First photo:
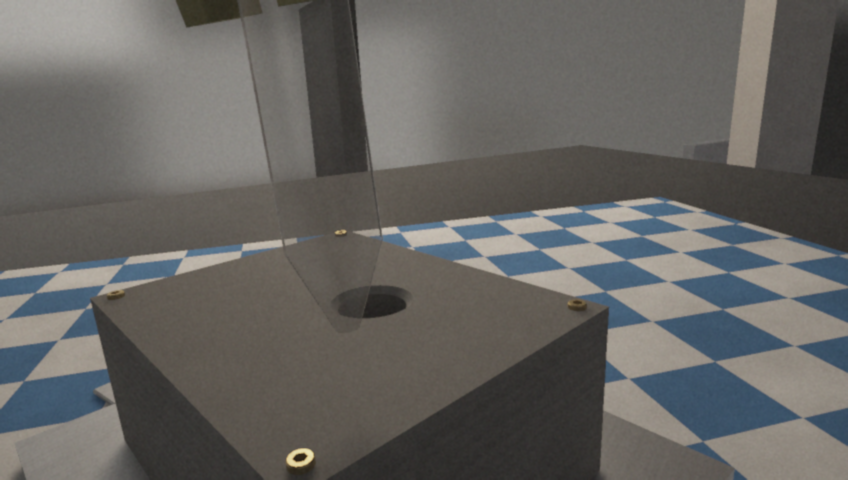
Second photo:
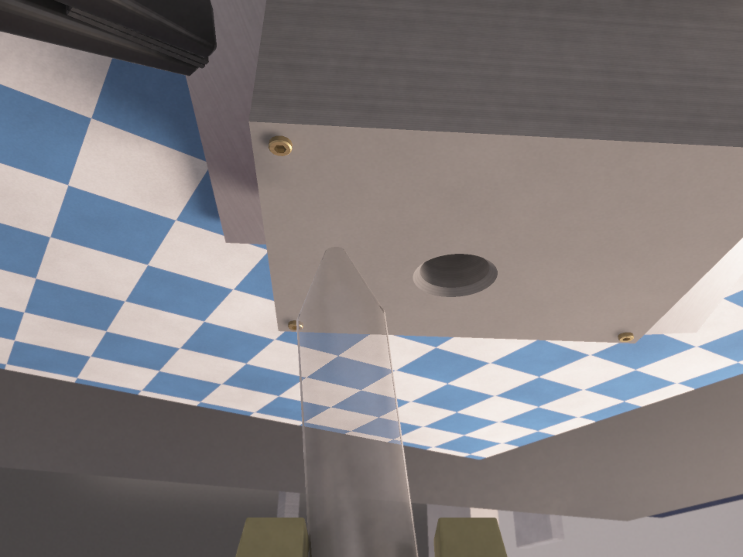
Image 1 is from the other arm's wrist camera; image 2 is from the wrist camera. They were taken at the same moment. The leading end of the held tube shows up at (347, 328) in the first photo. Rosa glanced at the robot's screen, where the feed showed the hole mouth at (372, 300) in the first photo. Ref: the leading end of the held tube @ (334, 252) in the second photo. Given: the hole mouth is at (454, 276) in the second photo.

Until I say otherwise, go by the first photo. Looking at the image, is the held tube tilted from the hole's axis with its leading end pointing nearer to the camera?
Yes
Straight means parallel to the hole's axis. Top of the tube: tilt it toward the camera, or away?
Toward
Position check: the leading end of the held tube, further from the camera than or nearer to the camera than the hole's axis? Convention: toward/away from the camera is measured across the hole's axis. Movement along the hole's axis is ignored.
Nearer
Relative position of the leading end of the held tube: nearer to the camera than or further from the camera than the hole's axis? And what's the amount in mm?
Nearer, 41.9 mm
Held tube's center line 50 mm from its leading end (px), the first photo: (300, 41)
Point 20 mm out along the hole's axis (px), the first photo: (366, 227)
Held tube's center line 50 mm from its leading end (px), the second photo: (358, 503)
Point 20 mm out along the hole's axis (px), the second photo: (460, 347)
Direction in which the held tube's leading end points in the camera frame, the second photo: [-0.11, -0.86, 0.50]
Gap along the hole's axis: 12.7 mm
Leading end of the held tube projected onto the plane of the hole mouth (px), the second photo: (336, 203)
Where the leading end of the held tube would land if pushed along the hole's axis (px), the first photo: (353, 389)
